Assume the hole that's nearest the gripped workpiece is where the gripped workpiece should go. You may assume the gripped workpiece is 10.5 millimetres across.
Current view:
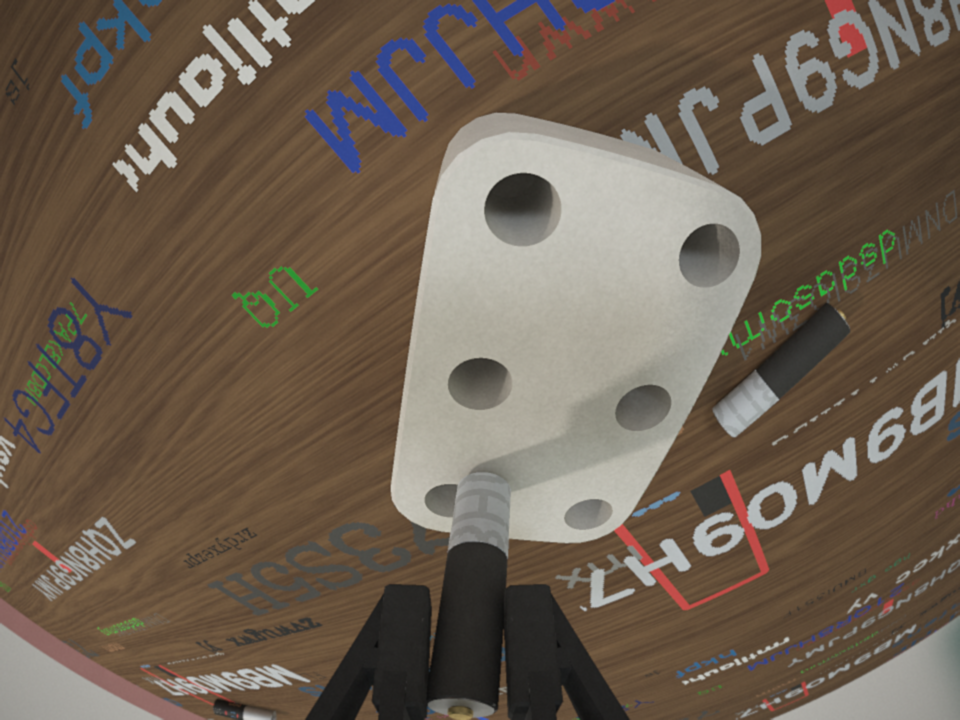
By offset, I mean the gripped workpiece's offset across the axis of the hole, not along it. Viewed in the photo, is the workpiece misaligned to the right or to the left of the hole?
Right
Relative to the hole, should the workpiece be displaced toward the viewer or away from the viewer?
Away from the viewer
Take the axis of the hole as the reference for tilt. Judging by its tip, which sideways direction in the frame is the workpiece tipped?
Right
